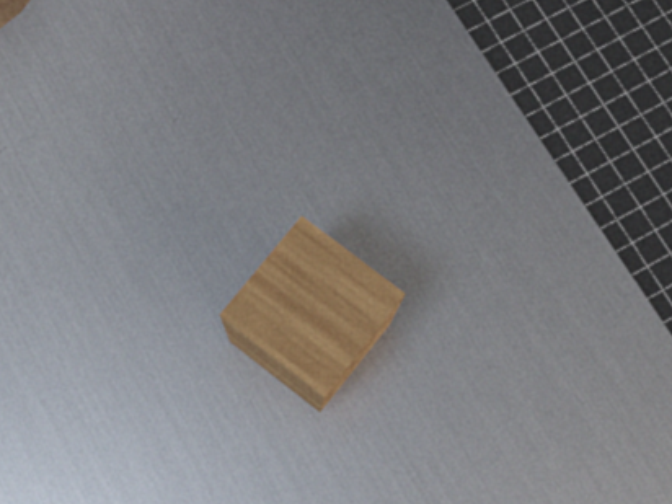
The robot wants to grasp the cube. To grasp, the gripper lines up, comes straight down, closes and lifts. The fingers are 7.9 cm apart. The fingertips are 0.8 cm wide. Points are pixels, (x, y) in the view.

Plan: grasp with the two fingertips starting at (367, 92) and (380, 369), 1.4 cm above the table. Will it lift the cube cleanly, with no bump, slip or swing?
No.
